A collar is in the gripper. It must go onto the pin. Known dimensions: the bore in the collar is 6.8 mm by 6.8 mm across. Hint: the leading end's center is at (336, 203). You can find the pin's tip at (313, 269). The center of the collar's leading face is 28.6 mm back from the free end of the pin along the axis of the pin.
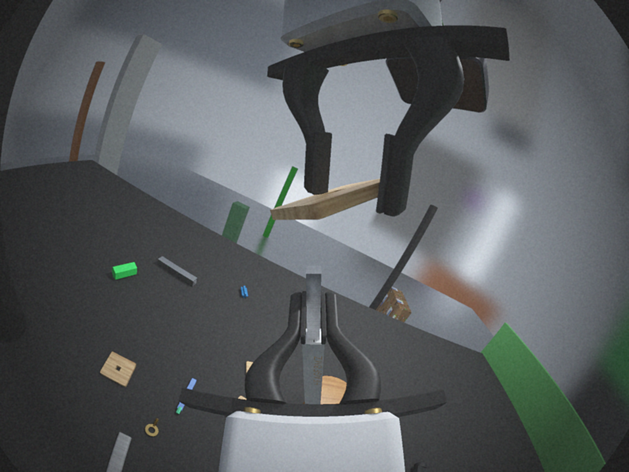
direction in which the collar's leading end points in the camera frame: [0.29, 0.93, 0.22]
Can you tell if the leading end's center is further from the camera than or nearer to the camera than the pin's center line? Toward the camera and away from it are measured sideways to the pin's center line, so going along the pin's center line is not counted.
nearer
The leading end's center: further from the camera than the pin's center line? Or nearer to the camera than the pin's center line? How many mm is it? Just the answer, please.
nearer, 3 mm
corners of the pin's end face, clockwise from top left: (306, 265), (320, 265), (321, 273), (305, 273)
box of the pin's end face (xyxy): [305, 265, 321, 273]
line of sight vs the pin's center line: 59°
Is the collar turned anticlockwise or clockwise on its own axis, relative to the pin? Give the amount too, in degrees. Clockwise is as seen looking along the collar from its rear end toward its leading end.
anticlockwise, 31°
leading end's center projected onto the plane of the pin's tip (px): (333, 273)
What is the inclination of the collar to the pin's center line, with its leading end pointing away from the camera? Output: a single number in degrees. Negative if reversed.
-9
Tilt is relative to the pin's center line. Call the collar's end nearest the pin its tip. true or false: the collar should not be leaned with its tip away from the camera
false
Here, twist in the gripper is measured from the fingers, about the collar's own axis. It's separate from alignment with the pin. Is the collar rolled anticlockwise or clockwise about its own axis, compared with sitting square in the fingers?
clockwise
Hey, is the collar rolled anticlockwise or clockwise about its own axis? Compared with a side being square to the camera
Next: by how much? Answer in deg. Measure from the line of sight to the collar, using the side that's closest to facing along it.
anticlockwise, 33°
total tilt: 19°
